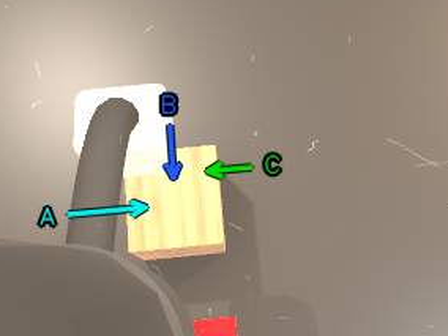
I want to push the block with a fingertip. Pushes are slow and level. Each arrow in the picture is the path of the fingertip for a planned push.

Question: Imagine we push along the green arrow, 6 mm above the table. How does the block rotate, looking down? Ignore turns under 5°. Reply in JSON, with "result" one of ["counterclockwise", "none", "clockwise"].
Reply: {"result": "counterclockwise"}
